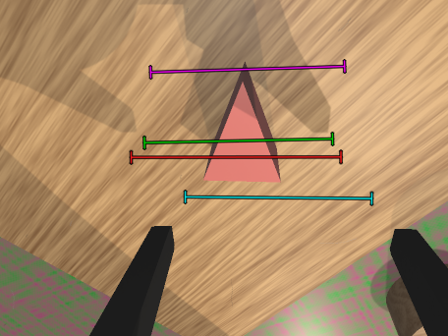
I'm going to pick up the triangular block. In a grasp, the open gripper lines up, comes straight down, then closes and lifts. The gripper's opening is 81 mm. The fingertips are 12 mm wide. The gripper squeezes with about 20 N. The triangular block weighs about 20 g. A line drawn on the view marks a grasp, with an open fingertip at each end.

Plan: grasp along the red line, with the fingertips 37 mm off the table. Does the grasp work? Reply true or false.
false
